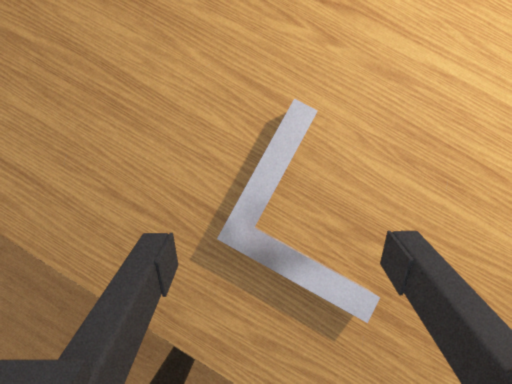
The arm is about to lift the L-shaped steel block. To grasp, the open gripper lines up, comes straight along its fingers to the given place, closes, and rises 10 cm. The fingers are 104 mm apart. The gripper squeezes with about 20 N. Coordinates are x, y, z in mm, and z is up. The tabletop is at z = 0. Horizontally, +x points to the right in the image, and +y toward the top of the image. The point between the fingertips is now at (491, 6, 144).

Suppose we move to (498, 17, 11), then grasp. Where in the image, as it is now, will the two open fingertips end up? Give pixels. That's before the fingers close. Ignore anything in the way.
(224, 220) and (328, 219)

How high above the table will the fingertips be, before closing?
11 mm

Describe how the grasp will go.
A finger hits the L-shaped steel block on the way in.

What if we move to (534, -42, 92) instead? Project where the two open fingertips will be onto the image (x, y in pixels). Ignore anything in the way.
(259, 310) and (413, 309)

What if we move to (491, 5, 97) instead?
(197, 240) and (351, 239)

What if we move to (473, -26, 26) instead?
(194, 267) and (306, 266)

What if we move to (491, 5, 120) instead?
(188, 245) and (364, 243)
